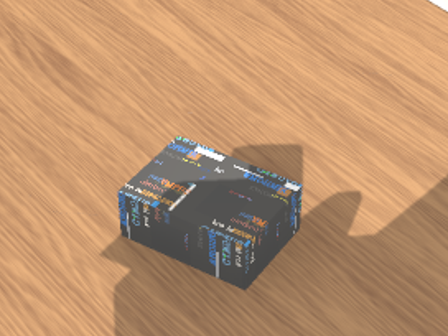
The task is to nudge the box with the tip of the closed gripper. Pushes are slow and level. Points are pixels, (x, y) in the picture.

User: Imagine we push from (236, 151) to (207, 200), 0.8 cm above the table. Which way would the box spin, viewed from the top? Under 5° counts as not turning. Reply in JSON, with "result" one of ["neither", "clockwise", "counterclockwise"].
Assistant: {"result": "counterclockwise"}
